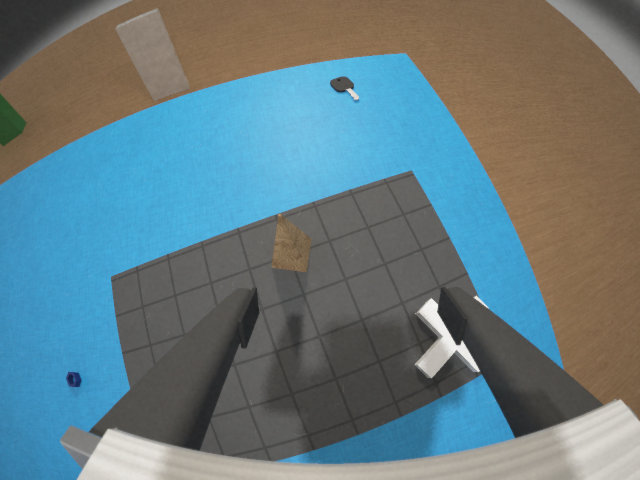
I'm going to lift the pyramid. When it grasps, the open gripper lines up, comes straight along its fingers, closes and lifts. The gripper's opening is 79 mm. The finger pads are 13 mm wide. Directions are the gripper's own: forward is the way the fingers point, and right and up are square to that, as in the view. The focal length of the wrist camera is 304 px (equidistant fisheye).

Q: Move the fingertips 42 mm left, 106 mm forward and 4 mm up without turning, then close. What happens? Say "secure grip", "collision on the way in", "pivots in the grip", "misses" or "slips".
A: secure grip

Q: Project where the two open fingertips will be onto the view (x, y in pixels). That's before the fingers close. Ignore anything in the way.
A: (234, 226) and (337, 226)

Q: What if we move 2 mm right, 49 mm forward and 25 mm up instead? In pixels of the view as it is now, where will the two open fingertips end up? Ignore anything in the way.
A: (276, 216) and (418, 217)

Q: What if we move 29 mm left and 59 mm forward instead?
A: (232, 252) and (360, 253)

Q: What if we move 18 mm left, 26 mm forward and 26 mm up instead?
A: (229, 226) and (392, 226)

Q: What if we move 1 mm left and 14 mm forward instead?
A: (261, 286) and (427, 285)
